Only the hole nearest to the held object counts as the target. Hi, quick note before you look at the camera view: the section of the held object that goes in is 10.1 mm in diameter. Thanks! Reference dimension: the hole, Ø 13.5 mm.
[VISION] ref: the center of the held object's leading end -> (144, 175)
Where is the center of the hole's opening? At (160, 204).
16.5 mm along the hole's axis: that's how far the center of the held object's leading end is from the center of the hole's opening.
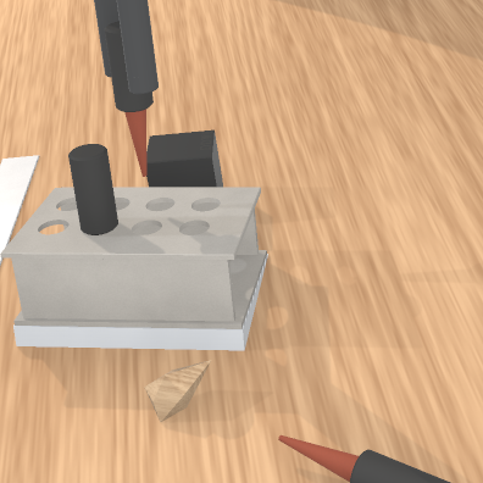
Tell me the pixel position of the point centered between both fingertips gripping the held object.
(131, 81)
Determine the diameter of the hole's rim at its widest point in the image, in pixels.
29 px
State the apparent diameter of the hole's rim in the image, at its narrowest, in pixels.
13 px
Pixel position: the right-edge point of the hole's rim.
(174, 202)
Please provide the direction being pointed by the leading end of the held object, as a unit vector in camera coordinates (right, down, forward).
[0.05, 0.93, 0.35]
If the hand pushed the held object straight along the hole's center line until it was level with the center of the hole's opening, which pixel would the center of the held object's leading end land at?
(149, 207)
